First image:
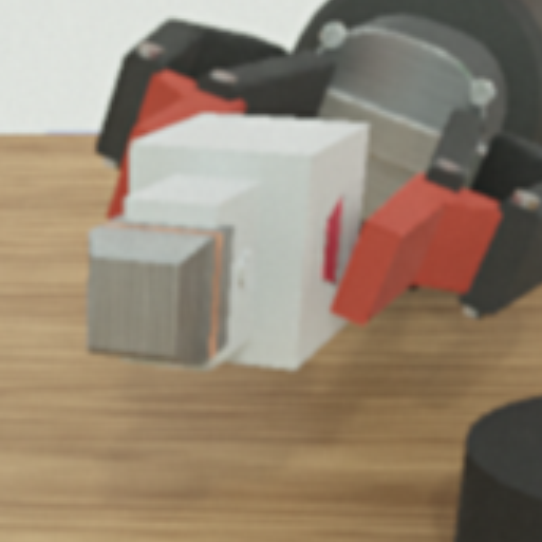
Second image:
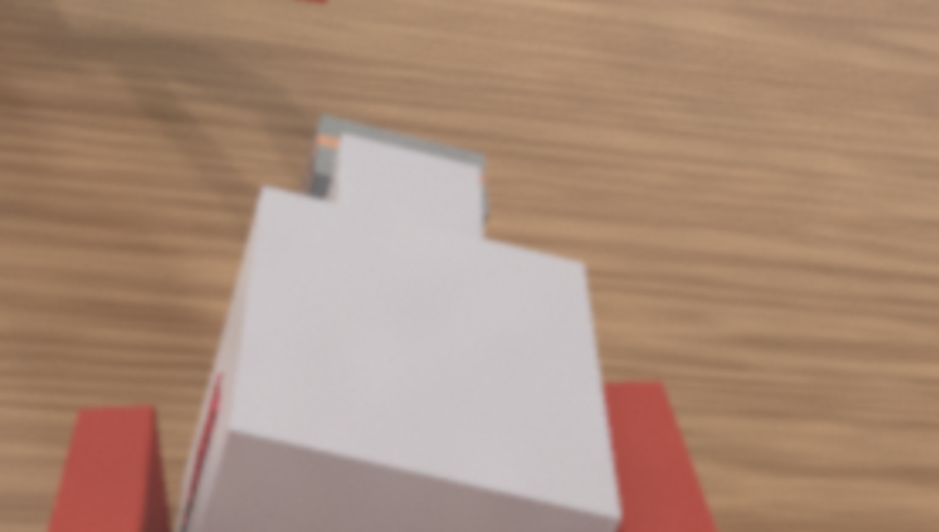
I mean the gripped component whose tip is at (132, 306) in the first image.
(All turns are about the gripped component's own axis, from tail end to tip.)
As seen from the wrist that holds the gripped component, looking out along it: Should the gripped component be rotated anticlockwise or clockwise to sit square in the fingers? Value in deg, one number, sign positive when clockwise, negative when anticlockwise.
-17
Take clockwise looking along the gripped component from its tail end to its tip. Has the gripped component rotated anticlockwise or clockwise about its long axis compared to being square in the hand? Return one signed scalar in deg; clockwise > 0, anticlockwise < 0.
17
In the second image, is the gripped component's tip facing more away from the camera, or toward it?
Away
